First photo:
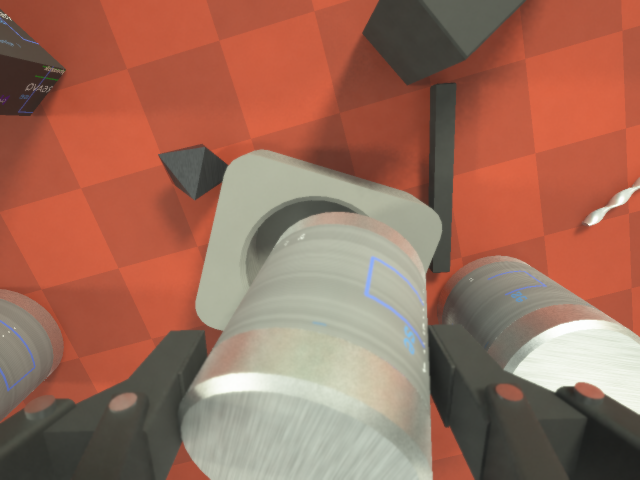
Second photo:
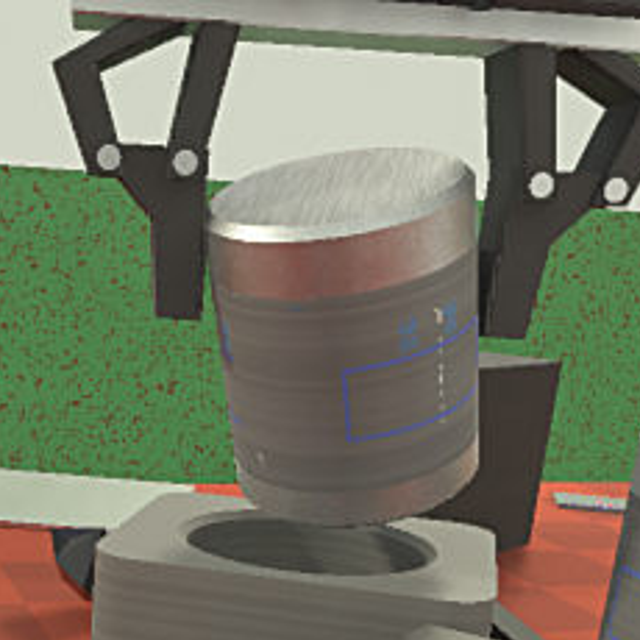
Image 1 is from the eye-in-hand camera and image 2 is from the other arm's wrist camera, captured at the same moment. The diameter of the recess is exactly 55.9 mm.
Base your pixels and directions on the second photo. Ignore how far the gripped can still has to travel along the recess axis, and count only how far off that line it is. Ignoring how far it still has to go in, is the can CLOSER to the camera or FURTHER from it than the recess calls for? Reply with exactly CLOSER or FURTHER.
FURTHER
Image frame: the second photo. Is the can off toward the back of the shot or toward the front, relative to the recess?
Toward the back
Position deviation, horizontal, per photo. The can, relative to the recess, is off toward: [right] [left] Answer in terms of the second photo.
Right
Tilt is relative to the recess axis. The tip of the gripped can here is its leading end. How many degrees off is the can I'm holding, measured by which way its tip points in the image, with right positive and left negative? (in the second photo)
11°
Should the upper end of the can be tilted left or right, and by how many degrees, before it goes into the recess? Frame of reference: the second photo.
Right, 11 degrees
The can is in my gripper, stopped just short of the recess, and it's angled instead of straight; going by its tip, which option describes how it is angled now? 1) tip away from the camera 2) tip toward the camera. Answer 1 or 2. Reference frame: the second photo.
1
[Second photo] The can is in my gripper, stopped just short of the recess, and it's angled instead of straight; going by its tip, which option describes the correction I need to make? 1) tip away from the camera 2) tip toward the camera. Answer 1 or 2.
2
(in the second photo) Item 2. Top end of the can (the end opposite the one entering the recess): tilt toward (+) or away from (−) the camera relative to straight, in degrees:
18°
